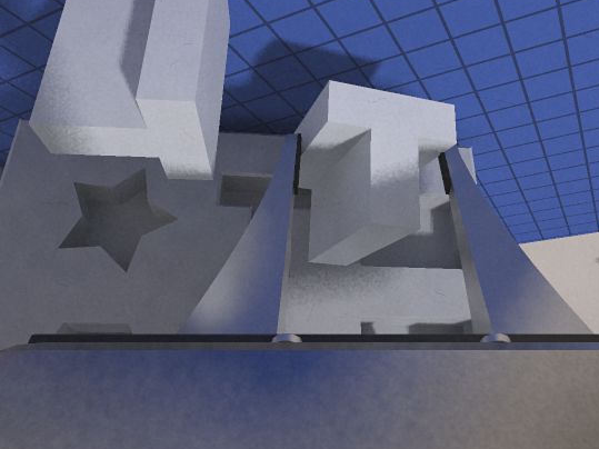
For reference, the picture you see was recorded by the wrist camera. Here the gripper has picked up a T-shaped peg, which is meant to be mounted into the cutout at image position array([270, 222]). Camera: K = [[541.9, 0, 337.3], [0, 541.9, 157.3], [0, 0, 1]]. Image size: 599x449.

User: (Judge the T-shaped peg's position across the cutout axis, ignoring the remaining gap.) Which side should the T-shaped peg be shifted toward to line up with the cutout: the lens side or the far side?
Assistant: the lens side
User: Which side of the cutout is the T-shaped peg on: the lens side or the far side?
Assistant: the far side
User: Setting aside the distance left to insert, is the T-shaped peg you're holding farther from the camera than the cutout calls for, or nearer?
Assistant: Farther
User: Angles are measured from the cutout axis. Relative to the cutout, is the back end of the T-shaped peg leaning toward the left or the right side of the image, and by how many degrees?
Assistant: Toward the right side, 12 degrees
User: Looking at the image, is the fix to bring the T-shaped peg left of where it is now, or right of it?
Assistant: The fix is to bring it left.
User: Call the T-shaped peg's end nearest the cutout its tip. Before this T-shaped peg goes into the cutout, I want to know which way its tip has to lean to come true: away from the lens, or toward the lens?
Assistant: Toward the lens
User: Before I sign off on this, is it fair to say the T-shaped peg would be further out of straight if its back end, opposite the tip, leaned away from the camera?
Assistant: No
